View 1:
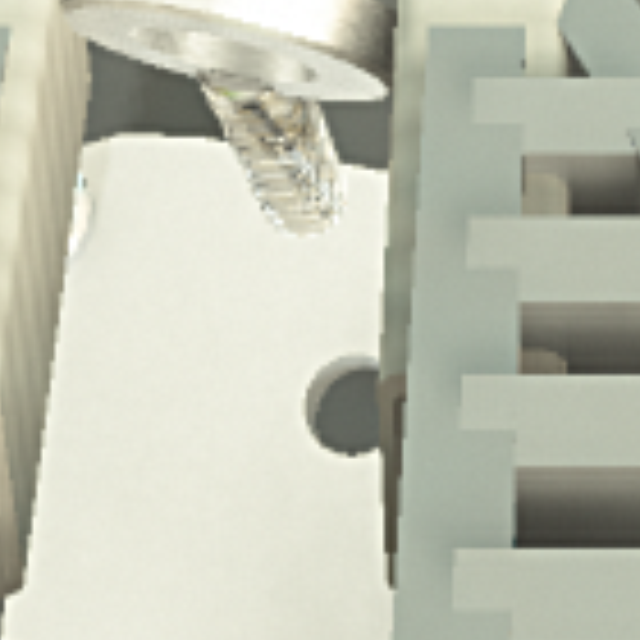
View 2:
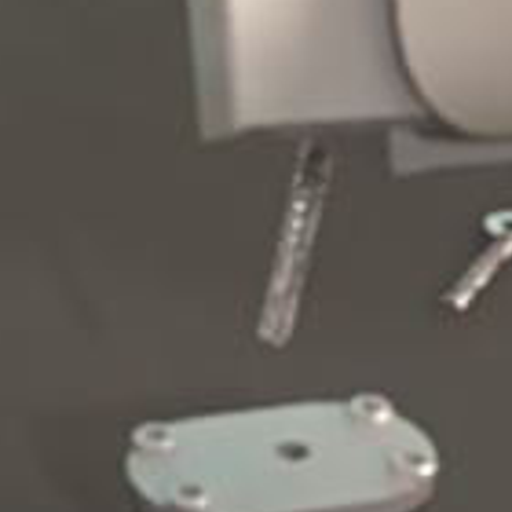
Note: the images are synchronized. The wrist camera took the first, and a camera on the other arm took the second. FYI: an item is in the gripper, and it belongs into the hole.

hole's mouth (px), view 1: (353, 404)
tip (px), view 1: (303, 196)
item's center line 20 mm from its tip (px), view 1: (271, 117)
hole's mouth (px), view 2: (292, 450)
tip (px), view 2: (272, 336)
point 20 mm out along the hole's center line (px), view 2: (304, 318)
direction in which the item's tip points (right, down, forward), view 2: [-0.16, 0.81, 0.56]
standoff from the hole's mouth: 14 mm
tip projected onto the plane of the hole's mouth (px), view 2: (265, 428)
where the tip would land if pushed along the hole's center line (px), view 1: (354, 269)
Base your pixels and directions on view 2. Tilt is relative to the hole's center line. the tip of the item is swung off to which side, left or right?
left
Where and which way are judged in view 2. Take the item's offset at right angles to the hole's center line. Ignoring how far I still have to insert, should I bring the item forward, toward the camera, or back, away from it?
I should bring it forward.
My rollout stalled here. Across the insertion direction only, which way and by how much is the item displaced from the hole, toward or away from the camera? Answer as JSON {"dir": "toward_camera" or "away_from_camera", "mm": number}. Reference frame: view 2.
{"dir": "away_from_camera", "mm": 5}
